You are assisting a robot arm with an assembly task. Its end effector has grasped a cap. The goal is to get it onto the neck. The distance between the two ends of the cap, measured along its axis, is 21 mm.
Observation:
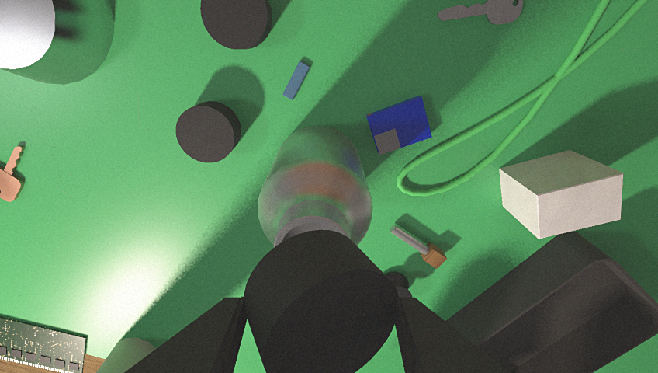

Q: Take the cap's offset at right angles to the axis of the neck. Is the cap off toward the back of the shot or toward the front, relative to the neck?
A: Toward the front
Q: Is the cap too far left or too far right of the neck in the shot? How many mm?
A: Left, 1.2 mm
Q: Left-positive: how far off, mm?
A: 1.2 mm
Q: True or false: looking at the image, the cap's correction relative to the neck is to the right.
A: True
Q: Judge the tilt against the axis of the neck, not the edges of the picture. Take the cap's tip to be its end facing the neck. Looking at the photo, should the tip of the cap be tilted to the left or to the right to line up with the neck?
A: To the right.
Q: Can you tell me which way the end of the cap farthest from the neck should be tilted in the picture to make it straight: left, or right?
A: Left
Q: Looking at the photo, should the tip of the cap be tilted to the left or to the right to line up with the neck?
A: To the right.
